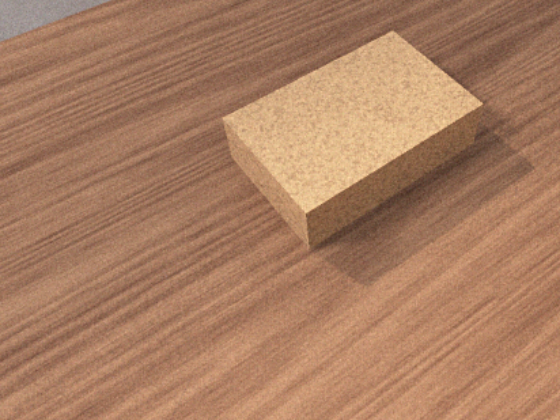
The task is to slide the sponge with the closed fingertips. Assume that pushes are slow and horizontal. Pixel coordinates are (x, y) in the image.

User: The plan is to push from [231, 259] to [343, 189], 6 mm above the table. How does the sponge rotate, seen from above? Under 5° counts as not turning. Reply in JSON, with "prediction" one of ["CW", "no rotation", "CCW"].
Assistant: {"prediction": "CCW"}
